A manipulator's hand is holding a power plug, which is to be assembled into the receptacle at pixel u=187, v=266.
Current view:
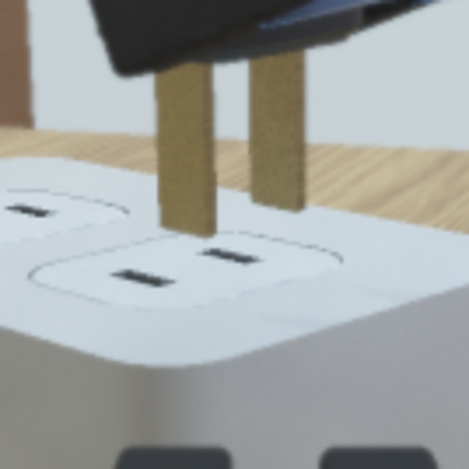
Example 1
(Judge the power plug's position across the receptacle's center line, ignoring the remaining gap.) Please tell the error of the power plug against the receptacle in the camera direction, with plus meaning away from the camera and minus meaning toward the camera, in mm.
-13.1 mm
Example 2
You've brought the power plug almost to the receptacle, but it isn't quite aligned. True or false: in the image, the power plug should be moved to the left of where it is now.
True
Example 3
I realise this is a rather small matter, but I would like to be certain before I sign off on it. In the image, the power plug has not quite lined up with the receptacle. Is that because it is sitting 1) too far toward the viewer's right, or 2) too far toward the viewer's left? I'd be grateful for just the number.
1
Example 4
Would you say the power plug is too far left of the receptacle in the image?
No
